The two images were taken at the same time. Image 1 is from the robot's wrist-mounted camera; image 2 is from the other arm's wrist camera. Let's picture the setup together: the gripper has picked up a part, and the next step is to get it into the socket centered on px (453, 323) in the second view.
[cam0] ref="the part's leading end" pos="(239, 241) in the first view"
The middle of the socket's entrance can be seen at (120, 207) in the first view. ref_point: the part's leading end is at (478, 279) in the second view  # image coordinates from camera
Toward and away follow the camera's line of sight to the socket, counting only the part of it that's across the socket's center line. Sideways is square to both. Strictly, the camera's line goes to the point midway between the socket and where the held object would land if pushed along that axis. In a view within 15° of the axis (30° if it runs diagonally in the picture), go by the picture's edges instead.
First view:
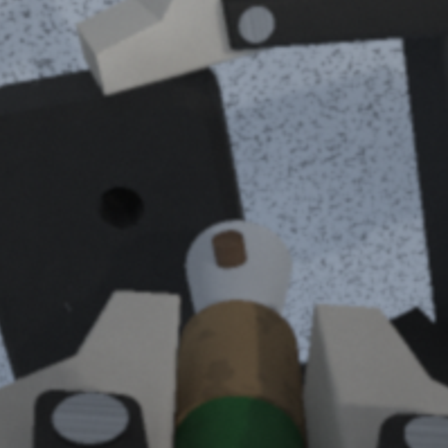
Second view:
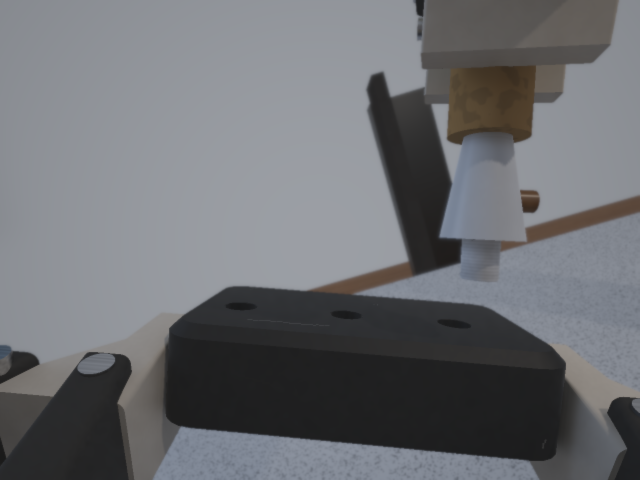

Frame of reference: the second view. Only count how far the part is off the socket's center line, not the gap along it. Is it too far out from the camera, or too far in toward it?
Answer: Too far in toward the camera, 15 mm.
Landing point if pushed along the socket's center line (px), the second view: (472, 350)
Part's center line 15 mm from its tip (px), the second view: (485, 176)
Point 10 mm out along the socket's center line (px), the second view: (459, 270)
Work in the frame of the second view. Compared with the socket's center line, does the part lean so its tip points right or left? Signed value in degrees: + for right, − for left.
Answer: +2
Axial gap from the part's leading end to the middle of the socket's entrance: 11 mm
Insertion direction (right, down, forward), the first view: [0.05, -0.34, 0.94]
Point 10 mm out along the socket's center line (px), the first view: (113, 245)
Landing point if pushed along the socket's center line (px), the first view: (236, 201)
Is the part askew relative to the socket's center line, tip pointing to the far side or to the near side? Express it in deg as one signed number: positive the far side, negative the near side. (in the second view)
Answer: -2
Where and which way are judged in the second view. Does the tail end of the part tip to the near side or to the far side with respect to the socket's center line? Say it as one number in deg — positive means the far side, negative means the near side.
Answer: +2
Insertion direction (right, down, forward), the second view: [-0.07, 1.00, 0.07]
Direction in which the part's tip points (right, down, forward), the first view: [0.09, -0.37, 0.92]
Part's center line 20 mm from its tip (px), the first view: (238, 346)
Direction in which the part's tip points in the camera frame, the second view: [-0.05, 1.00, 0.02]
